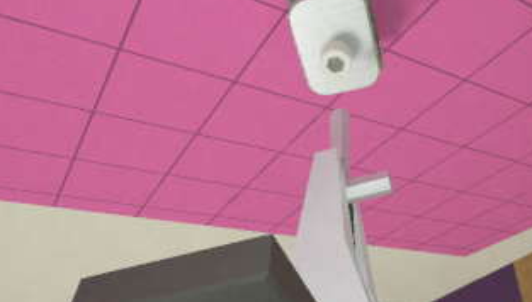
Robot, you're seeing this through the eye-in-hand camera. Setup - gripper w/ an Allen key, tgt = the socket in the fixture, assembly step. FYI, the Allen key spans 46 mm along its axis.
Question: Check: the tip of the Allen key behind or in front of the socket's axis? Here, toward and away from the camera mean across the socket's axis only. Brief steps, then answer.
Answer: Tip at [339, 115], socket at [335, 64]
Gap along the axis ≈ 16.1 mm
Pushed straight in, it lands at [339, 92]
Its miss has a component of 27.3 px away from the viewer
Scale that way ≈ 2.49 px/mm
Offset = 27.3 / 2.49 = 11.0 mm
So: behind
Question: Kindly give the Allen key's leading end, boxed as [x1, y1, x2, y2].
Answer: [330, 107, 348, 123]
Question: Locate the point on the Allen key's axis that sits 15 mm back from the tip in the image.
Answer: [339, 139]
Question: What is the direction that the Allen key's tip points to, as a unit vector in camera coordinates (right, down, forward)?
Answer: [-0.01, -0.61, 0.79]
